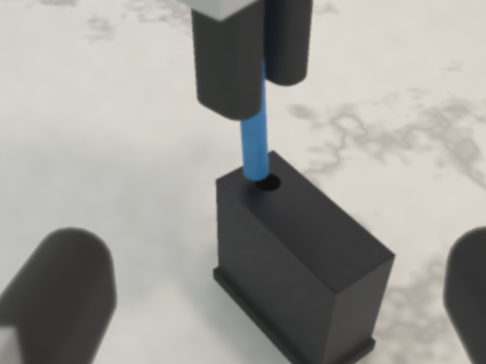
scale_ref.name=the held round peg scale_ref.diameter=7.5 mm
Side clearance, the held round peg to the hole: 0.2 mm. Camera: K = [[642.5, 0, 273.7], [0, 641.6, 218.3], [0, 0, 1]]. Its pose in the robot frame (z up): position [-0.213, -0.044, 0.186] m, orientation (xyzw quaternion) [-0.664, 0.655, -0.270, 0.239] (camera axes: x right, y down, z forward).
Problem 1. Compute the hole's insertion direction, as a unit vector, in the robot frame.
[0.00, 0.00, -1.00]
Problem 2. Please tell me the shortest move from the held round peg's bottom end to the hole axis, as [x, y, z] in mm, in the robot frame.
[0.0, -3.6, 0.0]
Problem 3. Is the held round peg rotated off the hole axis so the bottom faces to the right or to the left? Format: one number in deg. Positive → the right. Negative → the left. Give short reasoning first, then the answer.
Bottom at [256, 173]
10 mm back along its center line: [254, 146]
If it were straight, that would be at [257, 148]
The difference has a component of 2.5 px to the left
At about 3.49 px/mm, that's 2.5 / 3.49 = 0.7 mm
Its top leans asin(0.7 / 10) = 4° that way, so its bottom points to the right
=> 4
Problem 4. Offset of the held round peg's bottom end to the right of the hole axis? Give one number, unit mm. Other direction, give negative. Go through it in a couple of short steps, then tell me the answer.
Bottom at [256, 173], hole at [267, 182]
Gap along the axis ≈ 3.3 mm
Pushed straight in, it lands at [255, 181]
Its miss has a component of 12.1 px to the left
Scale that way ≈ 3.32 px/mm
Offset = 12.1 / 3.32 = 3.6 mm
=> -3.6
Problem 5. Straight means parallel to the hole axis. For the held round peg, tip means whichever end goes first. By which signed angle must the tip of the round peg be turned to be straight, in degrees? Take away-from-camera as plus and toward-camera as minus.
+4°
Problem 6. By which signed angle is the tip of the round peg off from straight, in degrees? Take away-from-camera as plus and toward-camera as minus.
-4°
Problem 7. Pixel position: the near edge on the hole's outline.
[267, 191]
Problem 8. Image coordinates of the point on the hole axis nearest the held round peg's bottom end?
[268, 174]
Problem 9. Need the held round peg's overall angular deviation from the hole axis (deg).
6
